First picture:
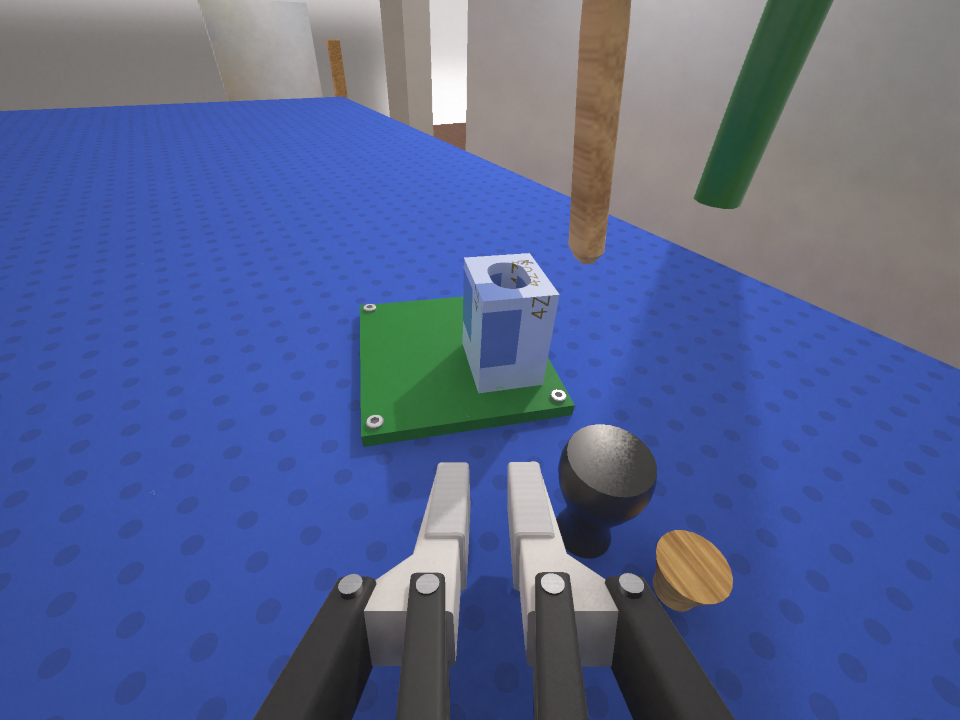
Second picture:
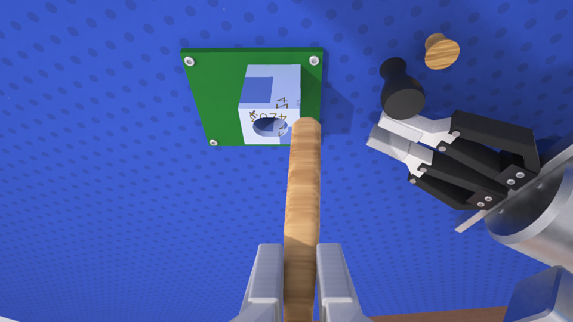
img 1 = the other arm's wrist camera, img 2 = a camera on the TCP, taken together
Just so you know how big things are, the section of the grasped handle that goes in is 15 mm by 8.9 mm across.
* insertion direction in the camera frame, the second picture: [0.03, -0.75, 0.66]
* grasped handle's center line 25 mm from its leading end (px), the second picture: (304, 159)
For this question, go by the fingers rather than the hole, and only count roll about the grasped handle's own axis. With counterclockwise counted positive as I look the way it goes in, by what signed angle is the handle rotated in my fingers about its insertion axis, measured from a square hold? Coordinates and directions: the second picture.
4°
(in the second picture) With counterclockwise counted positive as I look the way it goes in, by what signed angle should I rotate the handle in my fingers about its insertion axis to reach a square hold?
-4°
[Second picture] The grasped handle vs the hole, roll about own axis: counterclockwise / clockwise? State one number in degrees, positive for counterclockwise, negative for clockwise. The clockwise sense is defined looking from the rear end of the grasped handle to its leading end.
+3
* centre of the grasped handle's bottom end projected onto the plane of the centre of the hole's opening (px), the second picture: (306, 101)
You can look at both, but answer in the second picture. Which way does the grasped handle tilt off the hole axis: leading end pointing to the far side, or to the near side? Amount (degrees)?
near side, 7 deg
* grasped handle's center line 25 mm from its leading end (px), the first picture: (591, 183)
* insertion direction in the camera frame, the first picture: [-0.04, 0.77, 0.63]
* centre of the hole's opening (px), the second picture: (270, 127)
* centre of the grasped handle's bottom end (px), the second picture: (306, 120)
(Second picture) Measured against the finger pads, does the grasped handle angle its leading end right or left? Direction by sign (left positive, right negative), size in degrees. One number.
-3
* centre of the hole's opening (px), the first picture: (508, 274)
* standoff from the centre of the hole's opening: 16 mm
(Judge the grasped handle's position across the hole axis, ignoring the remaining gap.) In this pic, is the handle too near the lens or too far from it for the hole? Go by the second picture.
Too near
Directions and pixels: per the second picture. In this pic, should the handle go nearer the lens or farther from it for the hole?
Farther
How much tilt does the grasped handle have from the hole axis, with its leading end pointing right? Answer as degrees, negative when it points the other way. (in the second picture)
+1
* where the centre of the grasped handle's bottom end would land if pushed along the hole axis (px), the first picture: (576, 299)
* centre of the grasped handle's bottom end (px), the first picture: (585, 258)
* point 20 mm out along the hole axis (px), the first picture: (513, 226)
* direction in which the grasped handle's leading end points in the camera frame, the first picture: [0.09, 0.77, 0.63]
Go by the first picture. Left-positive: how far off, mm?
-27 mm
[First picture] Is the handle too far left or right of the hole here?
right
